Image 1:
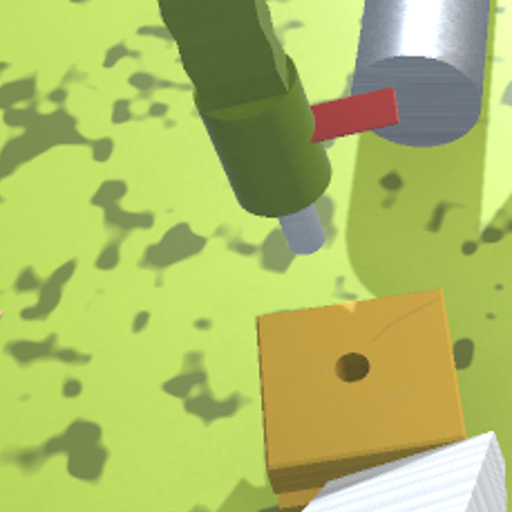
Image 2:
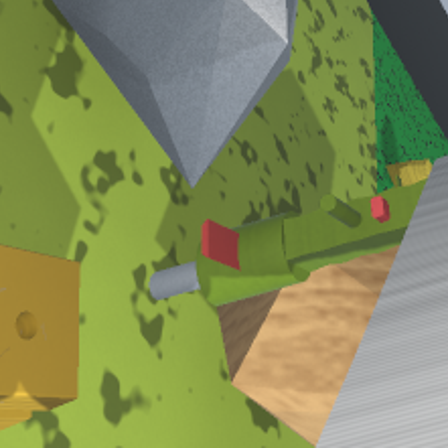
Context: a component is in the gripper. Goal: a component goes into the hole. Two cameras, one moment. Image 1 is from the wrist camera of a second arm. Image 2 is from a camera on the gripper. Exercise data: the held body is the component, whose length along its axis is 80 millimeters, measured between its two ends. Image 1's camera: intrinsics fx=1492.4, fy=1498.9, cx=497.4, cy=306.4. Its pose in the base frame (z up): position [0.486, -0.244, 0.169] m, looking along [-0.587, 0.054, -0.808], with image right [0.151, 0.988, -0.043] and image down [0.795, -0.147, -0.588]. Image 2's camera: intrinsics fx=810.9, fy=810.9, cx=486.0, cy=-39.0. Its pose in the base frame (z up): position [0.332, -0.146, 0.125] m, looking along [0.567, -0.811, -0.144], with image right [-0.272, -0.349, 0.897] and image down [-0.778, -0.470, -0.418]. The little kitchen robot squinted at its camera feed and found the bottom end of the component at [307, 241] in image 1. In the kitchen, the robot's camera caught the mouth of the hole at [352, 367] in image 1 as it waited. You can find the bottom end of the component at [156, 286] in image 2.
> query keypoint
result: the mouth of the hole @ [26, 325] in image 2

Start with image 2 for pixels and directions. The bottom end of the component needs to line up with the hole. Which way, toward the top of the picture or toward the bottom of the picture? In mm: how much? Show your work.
Leading end at [156, 286], hole at [26, 325]
Gap along the axis ≈ 23.2 mm
Pushed straight in, it lands at [36, 338]
Its miss has a component of 15.4 px toward the bottom of the picture
Scale that way ≈ 6.39 px/mm
Offset = 15.4 / 6.39 = 2.4 mm
Answer: 2.4 mm up

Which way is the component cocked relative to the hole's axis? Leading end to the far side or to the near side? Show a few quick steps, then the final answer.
If it were straight, the component would be seen about 54° from end-on
It's seen about 59° from end-on
Its back end leans 59 - 54 = 5° to the far side, so its leading end points to the near side
Answer: near side

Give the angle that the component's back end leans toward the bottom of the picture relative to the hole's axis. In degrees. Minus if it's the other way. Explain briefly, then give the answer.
Leading end at [156, 286]
30 mm back along its center line: [334, 235]
If it were straight, that would be at [322, 215]
The difference has a component of 24.0 px toward the bottom of the picture
At about 6.71 px/mm, that's 24.0 / 6.71 = 3.6 mm
Its back end leans asin(3.6 / 30) = 7° that way, so its leading end points toward the top of the picture
Answer: 7

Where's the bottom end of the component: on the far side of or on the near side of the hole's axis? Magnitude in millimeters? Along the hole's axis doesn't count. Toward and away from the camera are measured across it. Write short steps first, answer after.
Image 2: leading end at [156, 286], hole at [26, 325]
Image 1: leading end at [307, 241], hole at [352, 367]
Let g be the gap along the axis, d the offset away from image 2's camera, and s the offset downward in image 2
s ≈ 2.4 mm
In image 2 it looks 17.7 mm out along the axis: 0.73 g + 0.68 d - 0.01 s = 17.7
In image 1 it looks -1.8 mm across the axis (right is positive): -0.95 d - 0.32 s = -1.8
Solving: g = 23.3 mm, d = 1.1 mm
Answer: 1.1 mm to the far side
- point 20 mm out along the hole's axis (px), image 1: [330, 268]
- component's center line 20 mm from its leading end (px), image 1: [255, 110]
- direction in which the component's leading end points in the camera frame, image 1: [0.17, 0.63, 0.76]
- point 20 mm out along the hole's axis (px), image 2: [130, 280]
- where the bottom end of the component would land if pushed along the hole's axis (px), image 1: [334, 358]
